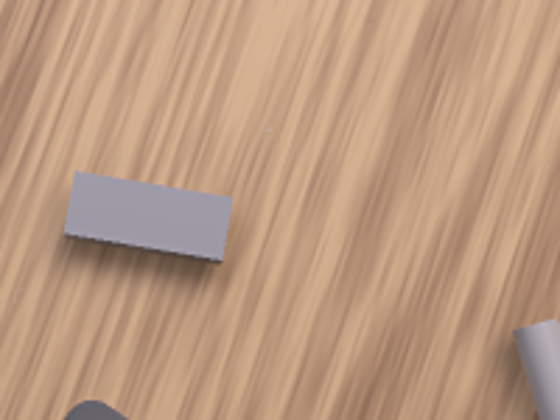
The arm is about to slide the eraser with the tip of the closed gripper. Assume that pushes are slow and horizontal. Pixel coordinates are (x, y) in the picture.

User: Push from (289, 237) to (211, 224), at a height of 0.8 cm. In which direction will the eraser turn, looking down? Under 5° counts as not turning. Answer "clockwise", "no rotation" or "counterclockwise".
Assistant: no rotation
